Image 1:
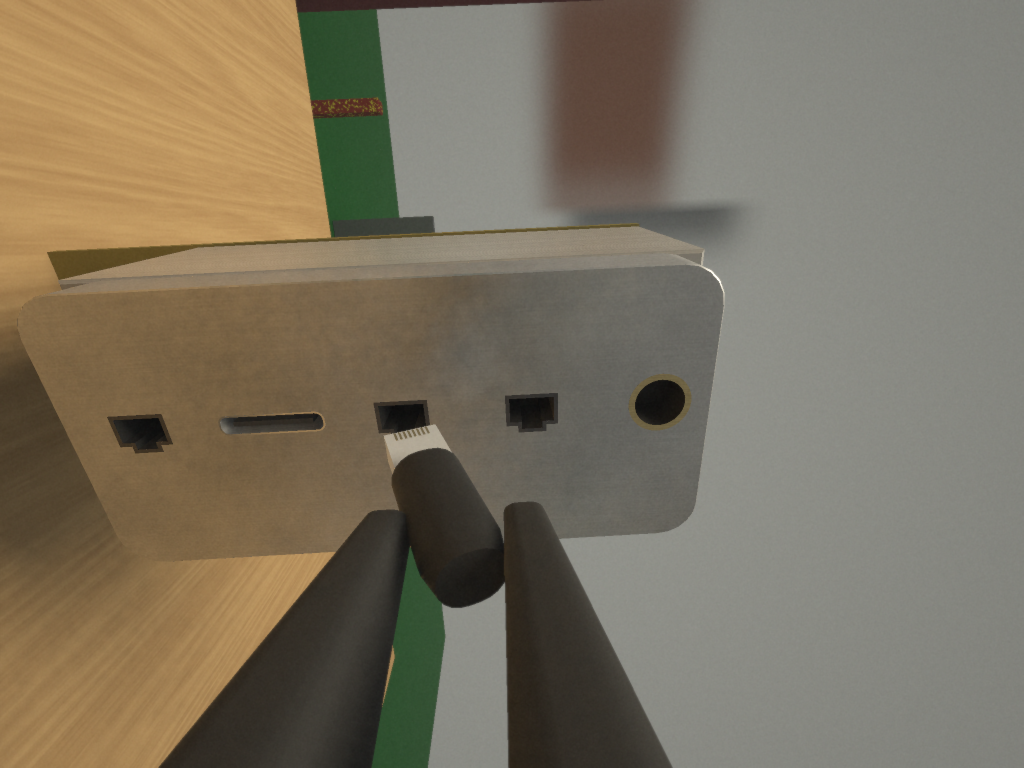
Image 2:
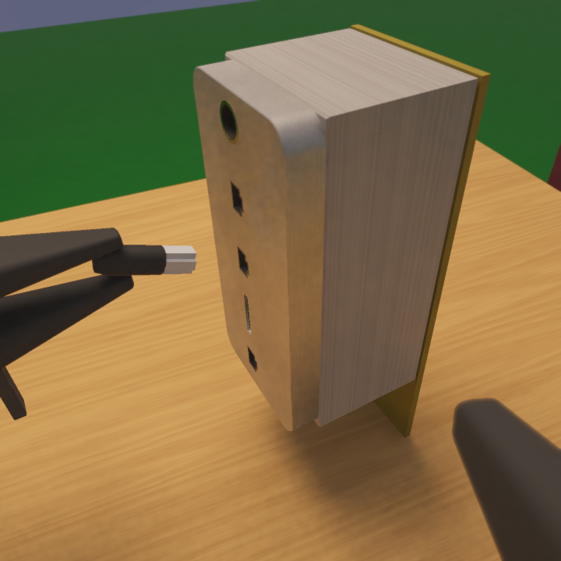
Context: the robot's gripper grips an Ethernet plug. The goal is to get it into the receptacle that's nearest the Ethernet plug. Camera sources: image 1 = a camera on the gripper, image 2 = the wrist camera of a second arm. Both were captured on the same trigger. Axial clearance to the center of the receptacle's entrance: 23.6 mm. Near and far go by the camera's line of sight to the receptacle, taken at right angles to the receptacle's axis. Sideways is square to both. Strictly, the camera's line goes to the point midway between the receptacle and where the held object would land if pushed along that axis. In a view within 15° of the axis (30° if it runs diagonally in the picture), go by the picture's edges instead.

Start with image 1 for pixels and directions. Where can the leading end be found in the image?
(411, 442)

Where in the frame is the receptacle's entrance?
(402, 416)

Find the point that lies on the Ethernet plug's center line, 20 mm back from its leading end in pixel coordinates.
(432, 488)

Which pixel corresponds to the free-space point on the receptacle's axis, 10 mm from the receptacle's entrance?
(395, 434)

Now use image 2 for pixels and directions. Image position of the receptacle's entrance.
(242, 261)

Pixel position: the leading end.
(191, 259)

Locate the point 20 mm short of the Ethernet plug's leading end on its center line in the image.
(151, 260)

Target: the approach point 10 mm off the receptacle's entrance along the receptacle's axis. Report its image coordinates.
(223, 268)

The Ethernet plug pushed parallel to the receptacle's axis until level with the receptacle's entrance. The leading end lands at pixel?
(236, 244)

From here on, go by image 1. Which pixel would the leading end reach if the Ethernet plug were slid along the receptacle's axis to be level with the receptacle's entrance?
(425, 397)

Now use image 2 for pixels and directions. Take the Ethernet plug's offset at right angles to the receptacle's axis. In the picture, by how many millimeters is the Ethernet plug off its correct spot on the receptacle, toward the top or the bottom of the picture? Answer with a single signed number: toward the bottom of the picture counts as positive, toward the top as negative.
-8.9 mm

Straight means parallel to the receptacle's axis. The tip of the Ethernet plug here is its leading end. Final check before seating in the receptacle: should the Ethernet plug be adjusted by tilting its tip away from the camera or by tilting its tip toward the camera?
It should be adjusted by tilting its tip 12.1° toward the camera.

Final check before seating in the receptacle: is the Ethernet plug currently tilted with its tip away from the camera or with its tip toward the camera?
It is tilted with its tip 12.1° away from the camera.

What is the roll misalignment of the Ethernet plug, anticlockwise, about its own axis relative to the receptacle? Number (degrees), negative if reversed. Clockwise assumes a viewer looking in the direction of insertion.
0.0

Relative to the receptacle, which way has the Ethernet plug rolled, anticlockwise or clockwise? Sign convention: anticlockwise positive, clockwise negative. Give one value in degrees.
0.0

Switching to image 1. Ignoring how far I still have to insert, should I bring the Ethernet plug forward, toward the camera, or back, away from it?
I should bring it back.

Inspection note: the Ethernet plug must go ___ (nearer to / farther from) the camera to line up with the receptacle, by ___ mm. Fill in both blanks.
Farther from, 7.8 mm
